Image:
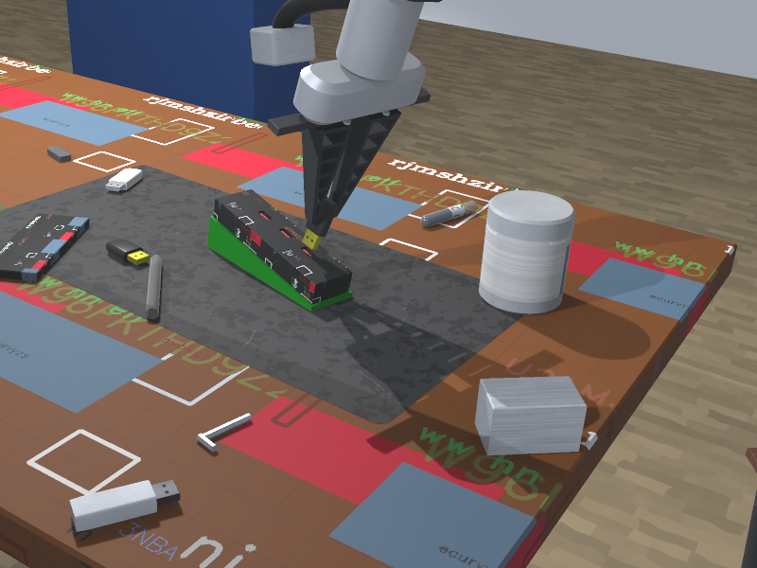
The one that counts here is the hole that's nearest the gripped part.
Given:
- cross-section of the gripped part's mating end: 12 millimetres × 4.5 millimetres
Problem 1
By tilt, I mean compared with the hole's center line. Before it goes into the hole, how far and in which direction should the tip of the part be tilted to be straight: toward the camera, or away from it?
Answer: 14° away from the camera
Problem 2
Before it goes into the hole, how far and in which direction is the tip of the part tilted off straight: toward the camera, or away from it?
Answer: 14° toward the camera
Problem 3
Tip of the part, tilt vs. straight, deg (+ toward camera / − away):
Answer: 14°
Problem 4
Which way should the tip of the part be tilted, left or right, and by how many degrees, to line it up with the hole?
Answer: Right, 13 degrees
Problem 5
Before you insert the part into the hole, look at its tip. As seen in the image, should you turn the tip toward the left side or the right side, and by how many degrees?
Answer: The right side, 13 degrees
